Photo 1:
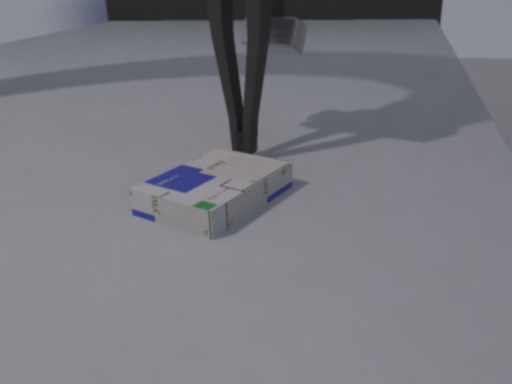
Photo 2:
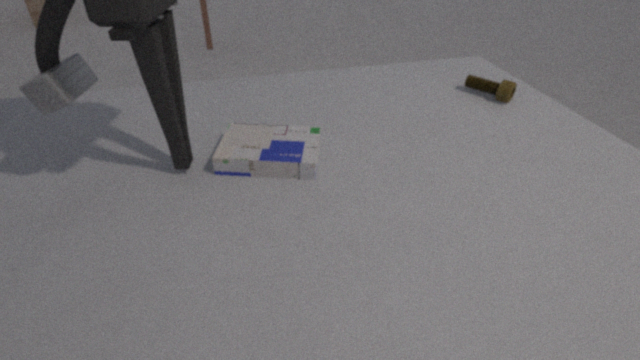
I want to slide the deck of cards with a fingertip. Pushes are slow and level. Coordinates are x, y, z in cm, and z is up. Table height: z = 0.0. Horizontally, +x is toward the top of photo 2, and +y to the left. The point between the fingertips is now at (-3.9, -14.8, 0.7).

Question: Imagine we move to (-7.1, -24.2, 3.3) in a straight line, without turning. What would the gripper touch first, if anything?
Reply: The deck of cards
